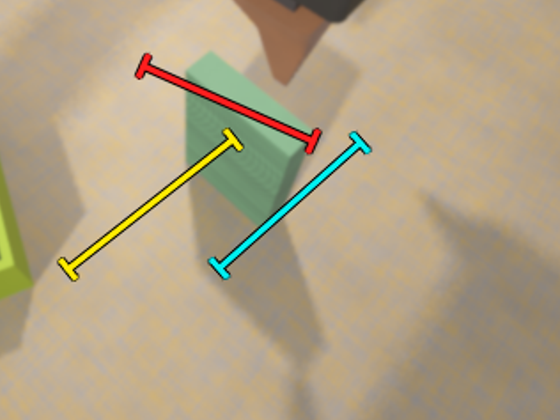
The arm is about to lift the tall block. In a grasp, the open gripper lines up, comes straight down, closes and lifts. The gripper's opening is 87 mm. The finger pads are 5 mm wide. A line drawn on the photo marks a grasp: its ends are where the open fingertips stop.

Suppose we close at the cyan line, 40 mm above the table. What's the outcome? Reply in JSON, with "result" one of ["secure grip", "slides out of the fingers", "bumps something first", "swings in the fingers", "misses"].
{"result": "secure grip"}
